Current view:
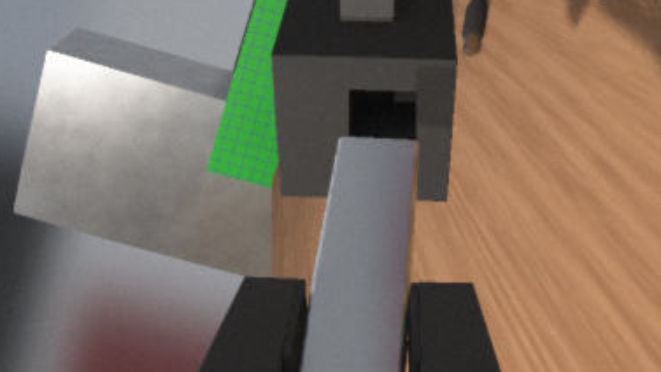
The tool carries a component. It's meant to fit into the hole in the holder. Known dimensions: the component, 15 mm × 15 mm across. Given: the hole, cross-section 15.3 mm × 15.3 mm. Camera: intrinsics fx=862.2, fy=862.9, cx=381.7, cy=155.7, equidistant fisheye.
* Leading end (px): (378, 170)
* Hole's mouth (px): (383, 120)
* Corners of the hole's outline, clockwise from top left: (348, 89), (419, 91), (416, 149), (348, 147)
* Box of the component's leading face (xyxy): [338, 136, 419, 203]
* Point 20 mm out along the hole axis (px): (380, 174)
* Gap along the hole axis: 29 mm
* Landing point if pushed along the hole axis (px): (383, 91)

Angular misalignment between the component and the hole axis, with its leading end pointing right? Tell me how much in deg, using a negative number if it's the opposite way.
2

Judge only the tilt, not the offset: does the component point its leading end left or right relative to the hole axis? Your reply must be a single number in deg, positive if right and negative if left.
2

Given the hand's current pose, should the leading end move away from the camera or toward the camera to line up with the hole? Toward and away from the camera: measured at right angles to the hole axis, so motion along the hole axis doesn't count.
Away

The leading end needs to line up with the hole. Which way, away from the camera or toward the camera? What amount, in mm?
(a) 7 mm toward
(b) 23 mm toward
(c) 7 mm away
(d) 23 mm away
c

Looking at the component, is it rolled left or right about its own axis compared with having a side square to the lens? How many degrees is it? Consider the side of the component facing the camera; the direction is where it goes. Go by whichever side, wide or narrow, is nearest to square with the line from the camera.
5° left
